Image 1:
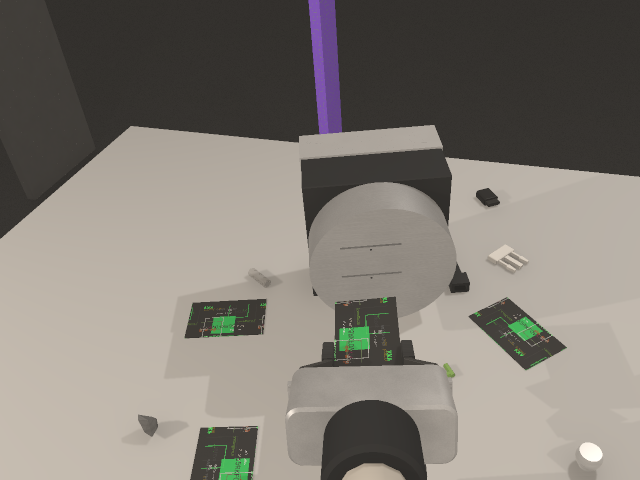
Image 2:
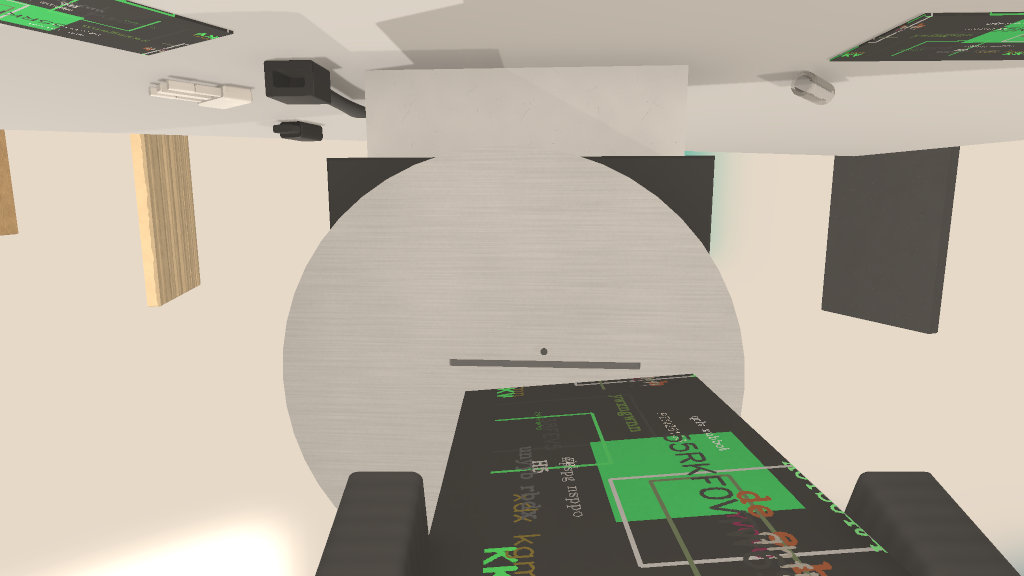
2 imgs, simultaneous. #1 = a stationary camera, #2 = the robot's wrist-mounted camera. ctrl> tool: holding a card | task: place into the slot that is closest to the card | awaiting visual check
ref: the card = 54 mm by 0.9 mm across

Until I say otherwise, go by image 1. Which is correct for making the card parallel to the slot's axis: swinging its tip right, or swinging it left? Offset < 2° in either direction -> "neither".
Left
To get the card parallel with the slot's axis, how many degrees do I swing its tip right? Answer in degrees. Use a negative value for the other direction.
-4
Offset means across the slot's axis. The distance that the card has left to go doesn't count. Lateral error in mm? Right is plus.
-8.9 mm
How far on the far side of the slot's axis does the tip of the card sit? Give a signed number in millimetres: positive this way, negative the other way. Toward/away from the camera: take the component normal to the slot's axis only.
3.0
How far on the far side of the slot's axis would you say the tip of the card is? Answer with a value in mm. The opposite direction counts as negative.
3.0
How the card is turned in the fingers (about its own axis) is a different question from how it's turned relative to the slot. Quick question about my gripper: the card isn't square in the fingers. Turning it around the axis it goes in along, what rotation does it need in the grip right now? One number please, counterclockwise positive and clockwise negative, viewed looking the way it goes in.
-5°
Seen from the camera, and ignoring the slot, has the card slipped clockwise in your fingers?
No
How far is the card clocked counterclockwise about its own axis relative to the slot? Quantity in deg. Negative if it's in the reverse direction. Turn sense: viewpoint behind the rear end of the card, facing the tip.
5
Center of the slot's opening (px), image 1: (371, 274)
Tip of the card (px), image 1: (365, 299)
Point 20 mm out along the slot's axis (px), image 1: (373, 289)
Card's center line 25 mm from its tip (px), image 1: (366, 320)
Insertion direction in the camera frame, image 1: [-0.04, -0.61, 0.79]
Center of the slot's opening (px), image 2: (543, 364)
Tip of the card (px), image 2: (579, 383)
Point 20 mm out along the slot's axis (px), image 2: (543, 387)
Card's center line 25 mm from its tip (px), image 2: (594, 426)
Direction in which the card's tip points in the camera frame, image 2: [0.00, -0.15, 0.99]
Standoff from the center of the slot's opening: 28.1 mm
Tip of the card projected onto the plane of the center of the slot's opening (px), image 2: (573, 352)
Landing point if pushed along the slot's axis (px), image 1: (362, 278)
